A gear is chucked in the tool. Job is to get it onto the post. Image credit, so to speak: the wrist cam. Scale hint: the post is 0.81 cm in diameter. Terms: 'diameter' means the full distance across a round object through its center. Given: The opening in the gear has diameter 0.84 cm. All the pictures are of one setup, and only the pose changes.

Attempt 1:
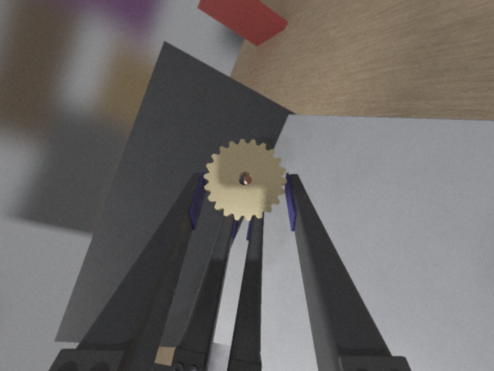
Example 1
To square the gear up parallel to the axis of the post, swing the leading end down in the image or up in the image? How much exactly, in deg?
0 degrees
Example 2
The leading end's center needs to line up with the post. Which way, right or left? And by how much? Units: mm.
Right, 2.6 mm
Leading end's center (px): (245, 180)
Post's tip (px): (249, 179)

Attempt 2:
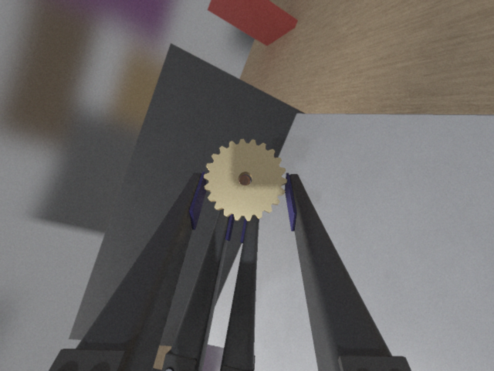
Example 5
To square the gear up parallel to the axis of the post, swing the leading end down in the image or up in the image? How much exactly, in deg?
0 degrees
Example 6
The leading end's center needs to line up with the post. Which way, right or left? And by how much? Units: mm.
Left, 1.4 mm
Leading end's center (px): (245, 180)
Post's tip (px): (243, 180)

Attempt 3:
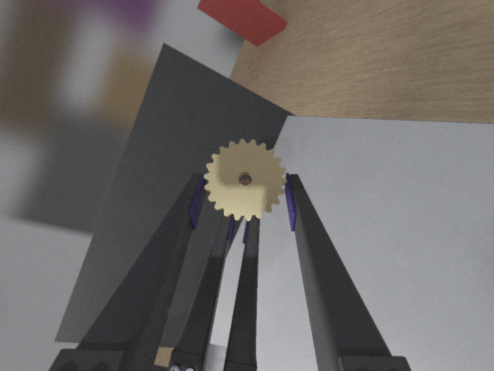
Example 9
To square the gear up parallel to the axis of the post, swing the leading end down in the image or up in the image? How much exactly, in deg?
0 degrees
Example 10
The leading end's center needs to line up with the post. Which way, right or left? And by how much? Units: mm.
0.0 mm
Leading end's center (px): (245, 180)
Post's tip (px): (246, 183)

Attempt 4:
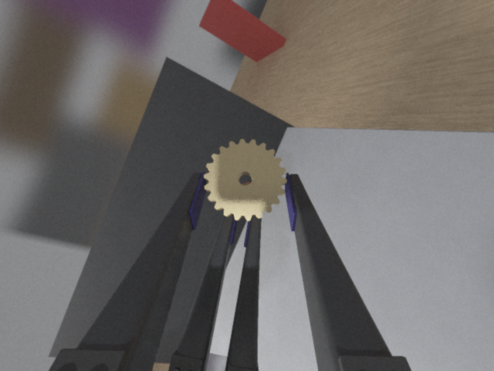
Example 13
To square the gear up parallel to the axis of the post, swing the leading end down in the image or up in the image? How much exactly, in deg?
Down, 3 degrees
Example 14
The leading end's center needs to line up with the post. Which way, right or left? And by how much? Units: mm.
Right, 0.8 mm
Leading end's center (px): (245, 180)
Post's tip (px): (247, 186)

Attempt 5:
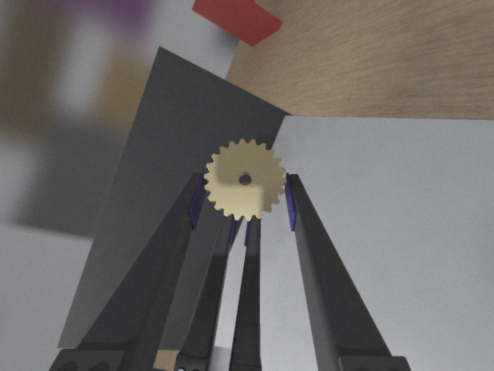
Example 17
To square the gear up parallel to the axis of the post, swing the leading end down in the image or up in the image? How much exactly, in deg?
0 degrees
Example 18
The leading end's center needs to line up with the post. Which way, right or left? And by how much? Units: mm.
0.0 mm
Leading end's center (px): (245, 180)
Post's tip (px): (246, 186)
